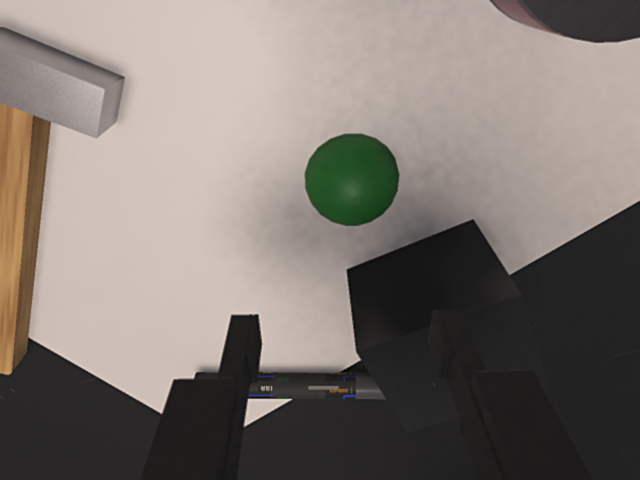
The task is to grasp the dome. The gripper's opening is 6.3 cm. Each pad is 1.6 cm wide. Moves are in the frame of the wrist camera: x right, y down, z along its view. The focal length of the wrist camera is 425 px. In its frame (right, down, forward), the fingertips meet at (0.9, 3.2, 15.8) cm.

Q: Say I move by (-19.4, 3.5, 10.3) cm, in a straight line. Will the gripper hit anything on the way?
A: Yes.

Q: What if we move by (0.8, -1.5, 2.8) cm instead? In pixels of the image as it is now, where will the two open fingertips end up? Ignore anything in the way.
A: (288, 280) and (432, 277)

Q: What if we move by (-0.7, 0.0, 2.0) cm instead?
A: (250, 318) and (400, 315)

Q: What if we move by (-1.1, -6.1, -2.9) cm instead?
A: (211, 149) and (419, 145)

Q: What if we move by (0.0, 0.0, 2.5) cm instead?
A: (268, 316) and (414, 313)

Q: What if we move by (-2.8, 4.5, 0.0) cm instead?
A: (186, 449) and (355, 445)

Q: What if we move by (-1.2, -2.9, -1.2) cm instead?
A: (220, 250) and (403, 246)

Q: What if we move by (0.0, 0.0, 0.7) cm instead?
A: (263, 324) and (424, 321)

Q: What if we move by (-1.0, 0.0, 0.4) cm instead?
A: (236, 326) and (401, 322)
